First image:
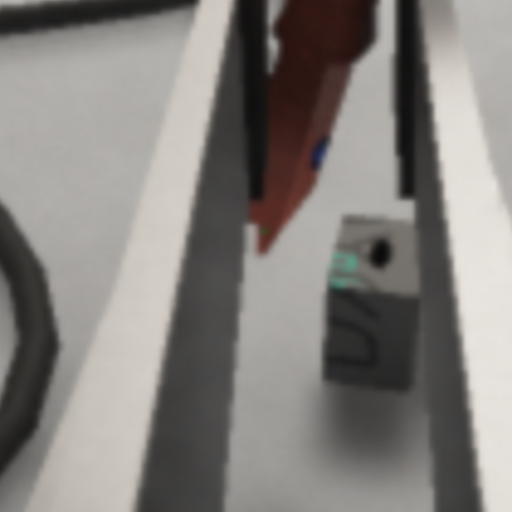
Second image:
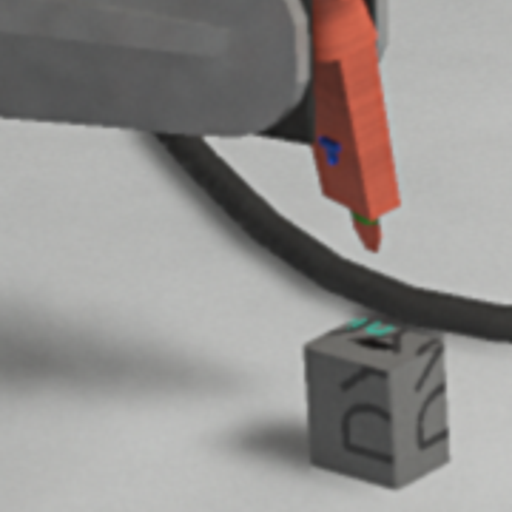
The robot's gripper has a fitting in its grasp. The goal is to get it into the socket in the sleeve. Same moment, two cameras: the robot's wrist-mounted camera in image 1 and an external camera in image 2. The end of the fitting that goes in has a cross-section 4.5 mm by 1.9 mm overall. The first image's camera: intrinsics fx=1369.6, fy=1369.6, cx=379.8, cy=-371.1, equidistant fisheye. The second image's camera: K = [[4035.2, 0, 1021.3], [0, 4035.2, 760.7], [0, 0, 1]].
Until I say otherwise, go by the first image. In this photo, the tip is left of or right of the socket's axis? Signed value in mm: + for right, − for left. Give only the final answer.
-12
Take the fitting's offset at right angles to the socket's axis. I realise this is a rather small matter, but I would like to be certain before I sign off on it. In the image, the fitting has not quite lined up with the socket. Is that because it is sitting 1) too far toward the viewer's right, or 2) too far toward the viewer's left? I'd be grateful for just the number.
2
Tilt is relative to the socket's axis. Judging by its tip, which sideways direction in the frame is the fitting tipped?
Left
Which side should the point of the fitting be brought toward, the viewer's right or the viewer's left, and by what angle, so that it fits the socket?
The viewer's right, 11°
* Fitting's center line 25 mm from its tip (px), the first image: (323, 38)
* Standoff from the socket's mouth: 5 mm
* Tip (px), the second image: (371, 248)
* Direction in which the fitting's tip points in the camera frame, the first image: [-0.25, 0.94, 0.24]
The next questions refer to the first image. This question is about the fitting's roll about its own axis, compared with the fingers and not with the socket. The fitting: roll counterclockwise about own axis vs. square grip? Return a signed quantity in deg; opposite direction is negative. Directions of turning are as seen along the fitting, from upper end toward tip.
-22
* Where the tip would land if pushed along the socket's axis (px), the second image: (374, 295)
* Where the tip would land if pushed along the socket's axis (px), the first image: (262, 291)
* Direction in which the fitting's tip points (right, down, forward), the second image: [0.07, 0.78, 0.62]
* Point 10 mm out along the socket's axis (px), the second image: (368, 255)
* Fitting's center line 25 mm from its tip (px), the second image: (330, 43)
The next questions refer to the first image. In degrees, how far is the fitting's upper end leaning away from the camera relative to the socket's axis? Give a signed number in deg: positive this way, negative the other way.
-1
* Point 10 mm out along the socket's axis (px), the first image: (387, 176)
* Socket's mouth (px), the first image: (381, 253)
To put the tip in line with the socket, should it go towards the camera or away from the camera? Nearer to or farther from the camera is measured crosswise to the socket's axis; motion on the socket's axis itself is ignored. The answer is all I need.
Away
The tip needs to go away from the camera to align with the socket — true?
Yes
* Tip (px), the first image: (263, 250)
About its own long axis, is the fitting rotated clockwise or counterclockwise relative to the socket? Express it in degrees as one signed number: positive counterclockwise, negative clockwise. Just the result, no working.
-13
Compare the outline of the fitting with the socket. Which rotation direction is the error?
Clockwise
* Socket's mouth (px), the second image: (373, 344)
